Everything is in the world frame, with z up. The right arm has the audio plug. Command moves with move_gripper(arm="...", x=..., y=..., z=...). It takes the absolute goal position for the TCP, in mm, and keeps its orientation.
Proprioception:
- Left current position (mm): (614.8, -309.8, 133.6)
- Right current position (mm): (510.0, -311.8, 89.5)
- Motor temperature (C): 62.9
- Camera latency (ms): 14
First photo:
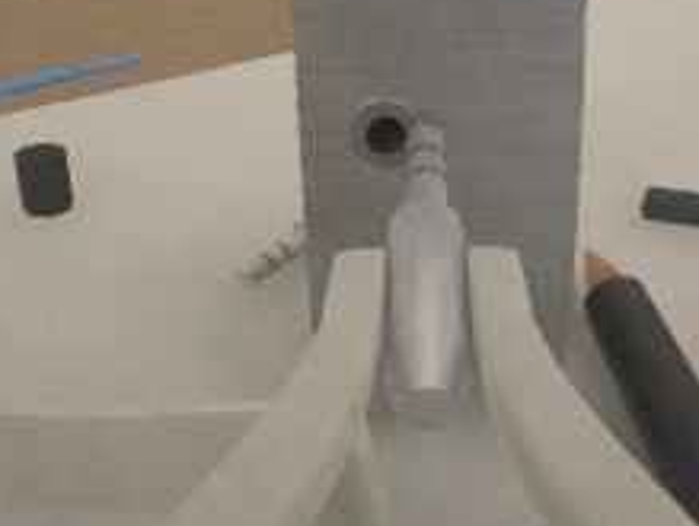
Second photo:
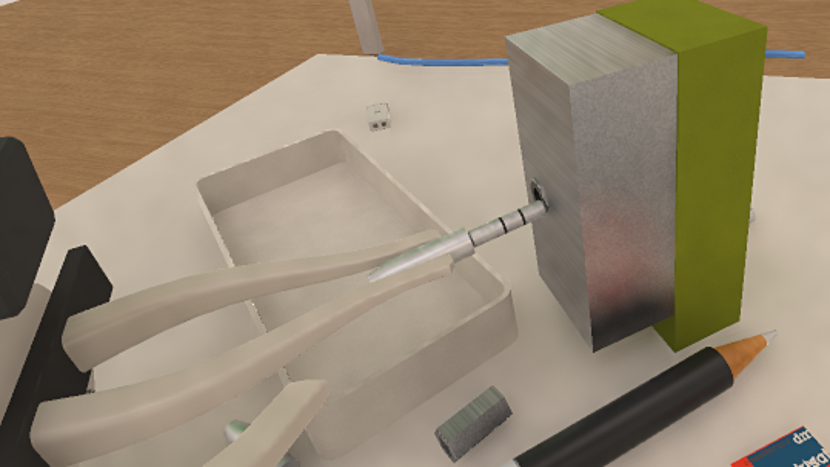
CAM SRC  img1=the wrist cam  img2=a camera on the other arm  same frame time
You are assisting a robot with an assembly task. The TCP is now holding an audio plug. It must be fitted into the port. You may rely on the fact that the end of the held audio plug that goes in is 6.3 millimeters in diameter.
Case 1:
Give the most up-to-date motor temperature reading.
62.9 C
